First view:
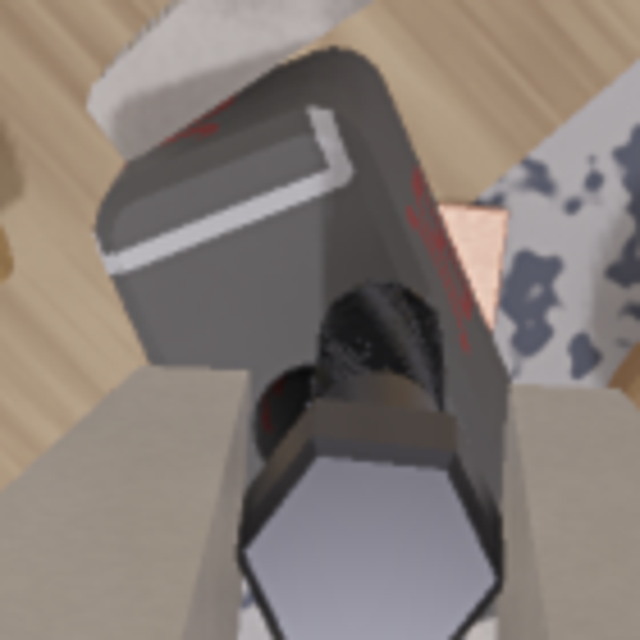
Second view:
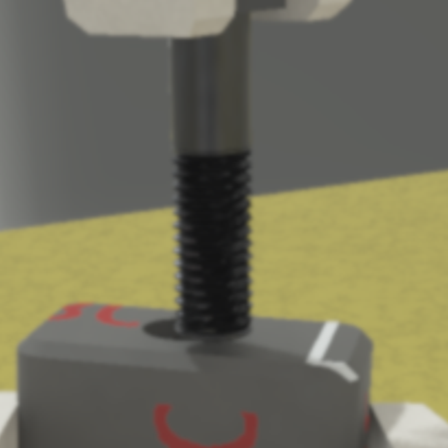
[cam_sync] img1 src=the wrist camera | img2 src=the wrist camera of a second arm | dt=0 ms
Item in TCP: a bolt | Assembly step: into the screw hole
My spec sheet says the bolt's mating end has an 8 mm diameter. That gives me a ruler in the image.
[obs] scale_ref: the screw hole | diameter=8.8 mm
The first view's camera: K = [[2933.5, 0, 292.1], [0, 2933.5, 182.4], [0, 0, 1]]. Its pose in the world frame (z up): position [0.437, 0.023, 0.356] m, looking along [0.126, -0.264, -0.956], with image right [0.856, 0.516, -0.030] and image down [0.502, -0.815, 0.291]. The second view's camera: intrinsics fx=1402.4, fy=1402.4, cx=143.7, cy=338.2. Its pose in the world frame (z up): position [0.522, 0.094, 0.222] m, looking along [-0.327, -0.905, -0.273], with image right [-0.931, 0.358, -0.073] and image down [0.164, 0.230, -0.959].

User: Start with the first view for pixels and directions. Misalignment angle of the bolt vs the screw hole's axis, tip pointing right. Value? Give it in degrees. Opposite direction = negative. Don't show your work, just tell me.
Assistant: -2

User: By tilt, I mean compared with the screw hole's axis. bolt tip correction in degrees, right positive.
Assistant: 2

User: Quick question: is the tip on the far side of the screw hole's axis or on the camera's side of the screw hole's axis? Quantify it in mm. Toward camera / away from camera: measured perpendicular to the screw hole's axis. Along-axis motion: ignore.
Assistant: Camera's side, 7.1 mm

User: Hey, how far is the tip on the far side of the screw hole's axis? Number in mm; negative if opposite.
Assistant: -7.1

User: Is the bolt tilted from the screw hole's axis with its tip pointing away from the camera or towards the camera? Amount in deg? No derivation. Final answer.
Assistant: Towards, 1°

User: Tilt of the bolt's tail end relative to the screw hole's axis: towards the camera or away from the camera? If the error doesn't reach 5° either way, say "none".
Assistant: none
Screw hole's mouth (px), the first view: (321, 428)
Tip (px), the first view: (380, 338)
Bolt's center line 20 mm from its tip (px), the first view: (375, 445)
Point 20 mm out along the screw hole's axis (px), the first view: (297, 534)
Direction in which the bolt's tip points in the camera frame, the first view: [0.04, -0.25, 0.97]
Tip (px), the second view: (214, 331)
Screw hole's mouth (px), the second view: (183, 329)
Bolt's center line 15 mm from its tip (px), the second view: (212, 182)
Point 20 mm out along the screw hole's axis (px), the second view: (188, 139)
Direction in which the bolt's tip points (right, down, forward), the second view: [0.03, 0.96, 0.29]
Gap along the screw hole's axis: 1.8 mm
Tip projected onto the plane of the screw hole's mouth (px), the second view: (213, 348)
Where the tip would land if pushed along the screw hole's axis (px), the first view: (382, 330)
